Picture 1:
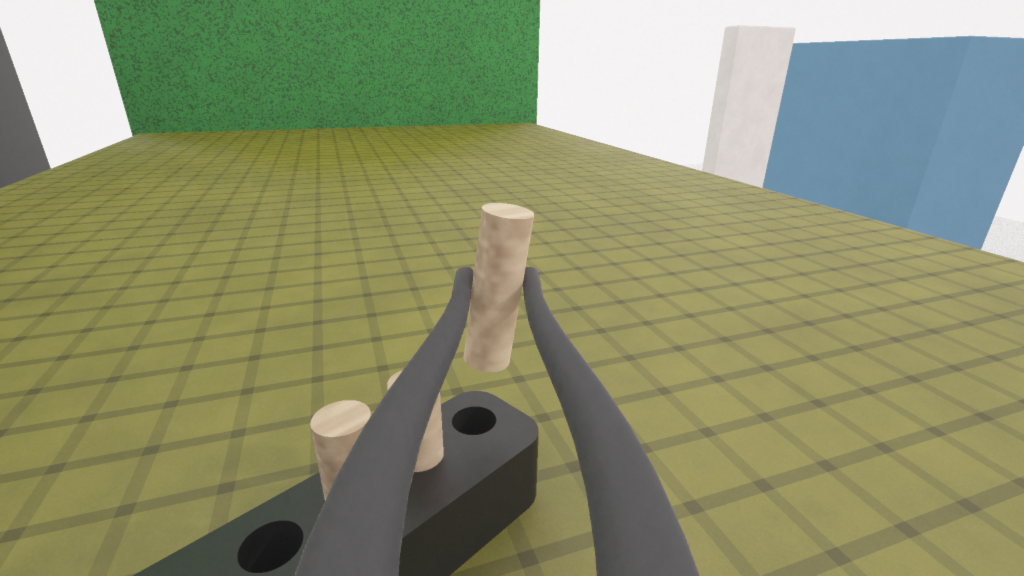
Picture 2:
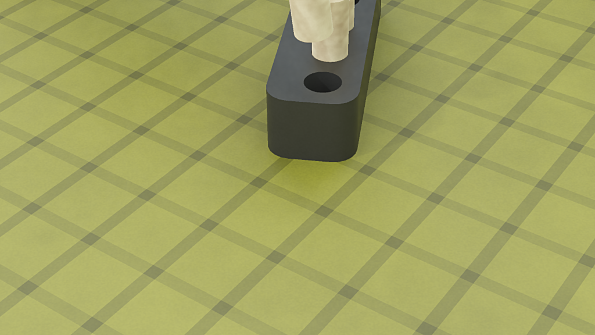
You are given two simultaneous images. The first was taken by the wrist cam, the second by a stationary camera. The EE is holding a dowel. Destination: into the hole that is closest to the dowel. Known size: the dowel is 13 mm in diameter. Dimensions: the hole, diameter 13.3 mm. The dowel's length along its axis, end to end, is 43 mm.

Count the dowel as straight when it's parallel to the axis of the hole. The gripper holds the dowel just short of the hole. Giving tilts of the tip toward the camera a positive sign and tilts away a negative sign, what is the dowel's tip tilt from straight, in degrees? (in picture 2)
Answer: -4°

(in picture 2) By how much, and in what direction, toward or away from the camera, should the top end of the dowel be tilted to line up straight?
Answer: 4° away from the camera

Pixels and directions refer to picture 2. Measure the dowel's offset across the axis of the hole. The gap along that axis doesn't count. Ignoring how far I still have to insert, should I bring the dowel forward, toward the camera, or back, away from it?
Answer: I should bring it back.

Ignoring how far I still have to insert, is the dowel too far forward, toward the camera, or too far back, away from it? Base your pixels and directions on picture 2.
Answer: It's too far forward.

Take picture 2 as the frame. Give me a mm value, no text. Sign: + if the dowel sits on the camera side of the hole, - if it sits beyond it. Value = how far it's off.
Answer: 2.3

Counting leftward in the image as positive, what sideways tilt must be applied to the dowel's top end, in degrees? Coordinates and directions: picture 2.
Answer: -6°

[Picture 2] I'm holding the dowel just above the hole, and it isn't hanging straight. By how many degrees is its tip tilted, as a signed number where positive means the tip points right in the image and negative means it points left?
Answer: 6°

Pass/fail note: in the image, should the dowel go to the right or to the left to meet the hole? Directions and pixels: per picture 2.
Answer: To the right
